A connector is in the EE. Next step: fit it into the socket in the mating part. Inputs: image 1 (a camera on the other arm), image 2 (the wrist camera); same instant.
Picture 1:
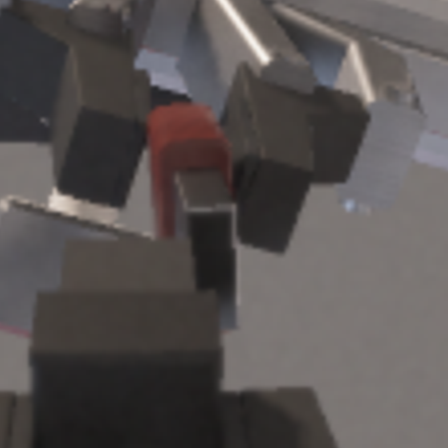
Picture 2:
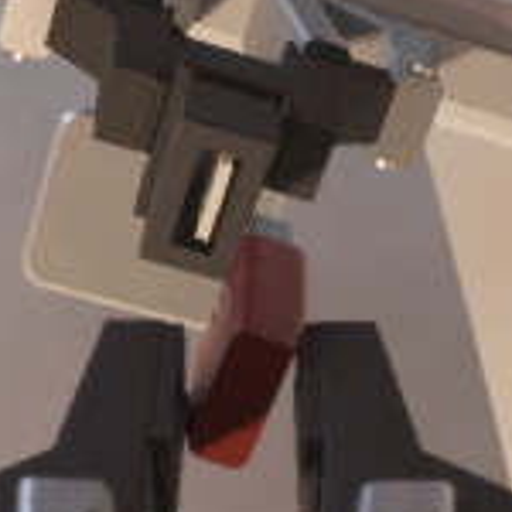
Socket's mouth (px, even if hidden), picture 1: [129, 329]
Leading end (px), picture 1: [213, 271]
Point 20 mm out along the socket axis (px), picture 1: [130, 237]
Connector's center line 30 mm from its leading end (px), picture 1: [179, 169]
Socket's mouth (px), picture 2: [206, 203]
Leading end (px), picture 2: [256, 264]
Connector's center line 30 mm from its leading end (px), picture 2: [239, 395]
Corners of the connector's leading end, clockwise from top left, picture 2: [255, 211], [293, 225], [256, 316], [219, 303]
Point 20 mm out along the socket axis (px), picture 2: [197, 291]
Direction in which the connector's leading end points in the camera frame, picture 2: [0.06, -0.29, 0.96]
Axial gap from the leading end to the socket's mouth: 0.9 mm
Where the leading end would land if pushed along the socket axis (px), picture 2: [256, 260]
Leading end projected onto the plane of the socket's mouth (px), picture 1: [214, 276]
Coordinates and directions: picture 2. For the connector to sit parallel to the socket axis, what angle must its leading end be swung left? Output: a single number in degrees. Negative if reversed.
+3.0
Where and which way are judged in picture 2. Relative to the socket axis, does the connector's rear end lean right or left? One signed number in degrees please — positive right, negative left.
-3.0
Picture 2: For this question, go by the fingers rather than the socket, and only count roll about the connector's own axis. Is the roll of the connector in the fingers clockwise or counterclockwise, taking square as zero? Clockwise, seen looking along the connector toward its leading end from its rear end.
Clockwise
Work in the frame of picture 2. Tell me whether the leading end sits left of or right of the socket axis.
Right
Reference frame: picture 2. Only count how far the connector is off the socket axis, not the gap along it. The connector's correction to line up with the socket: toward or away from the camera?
Toward
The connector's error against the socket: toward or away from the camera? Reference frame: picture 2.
Away
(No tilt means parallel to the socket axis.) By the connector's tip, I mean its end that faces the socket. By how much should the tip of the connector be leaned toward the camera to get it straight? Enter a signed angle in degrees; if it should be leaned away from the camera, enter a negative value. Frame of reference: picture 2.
4.7°
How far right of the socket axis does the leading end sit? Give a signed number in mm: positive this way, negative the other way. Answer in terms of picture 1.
+7.7
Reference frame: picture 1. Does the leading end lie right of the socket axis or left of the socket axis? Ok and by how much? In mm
Right, 7.7 mm
